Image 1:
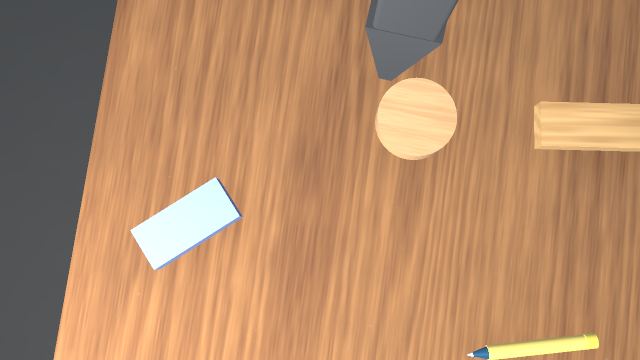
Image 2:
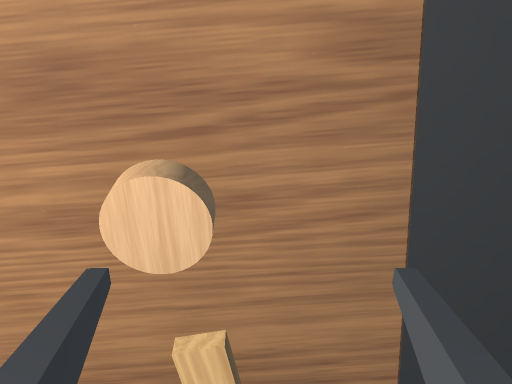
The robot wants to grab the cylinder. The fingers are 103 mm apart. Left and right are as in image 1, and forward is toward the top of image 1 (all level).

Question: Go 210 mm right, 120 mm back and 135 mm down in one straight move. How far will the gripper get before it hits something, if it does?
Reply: About 227 mm
